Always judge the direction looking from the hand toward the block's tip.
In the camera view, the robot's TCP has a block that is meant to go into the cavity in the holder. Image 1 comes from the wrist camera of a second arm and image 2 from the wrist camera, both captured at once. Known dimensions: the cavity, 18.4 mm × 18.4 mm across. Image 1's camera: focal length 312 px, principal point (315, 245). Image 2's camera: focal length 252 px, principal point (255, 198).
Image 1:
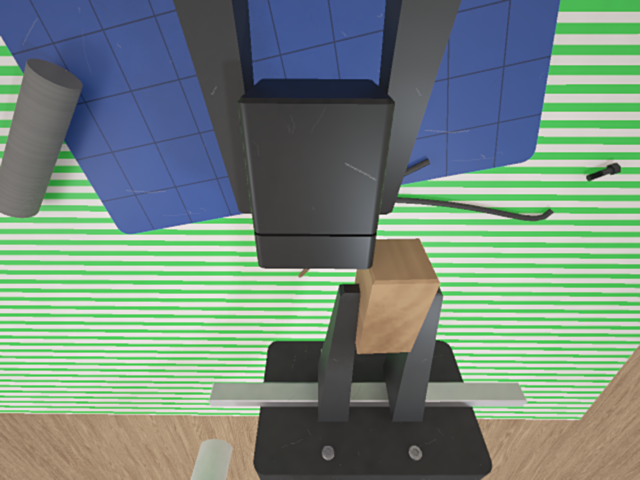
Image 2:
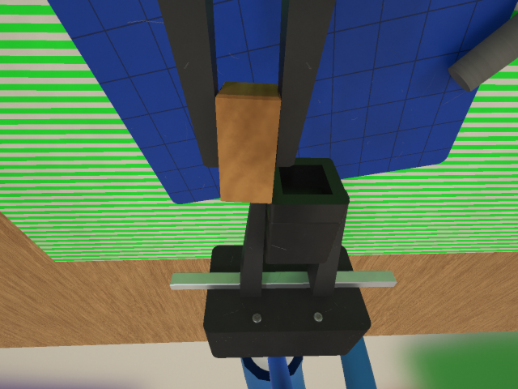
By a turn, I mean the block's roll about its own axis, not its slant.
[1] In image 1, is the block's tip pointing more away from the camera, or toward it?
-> toward
